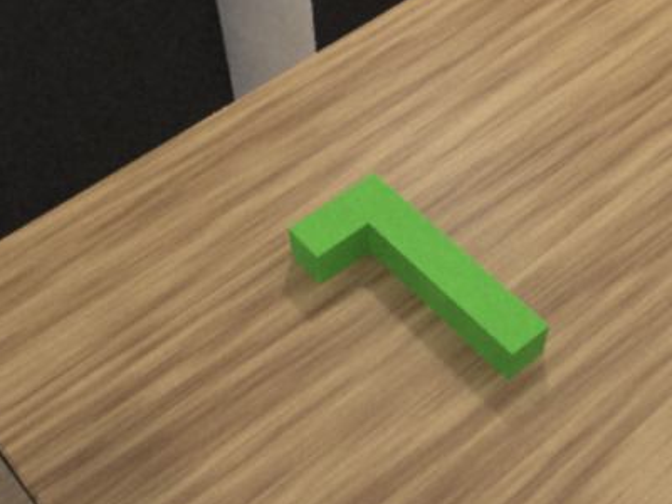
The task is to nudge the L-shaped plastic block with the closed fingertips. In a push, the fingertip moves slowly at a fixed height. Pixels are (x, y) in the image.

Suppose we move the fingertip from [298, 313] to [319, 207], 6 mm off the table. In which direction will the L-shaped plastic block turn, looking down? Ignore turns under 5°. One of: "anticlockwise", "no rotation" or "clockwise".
clockwise
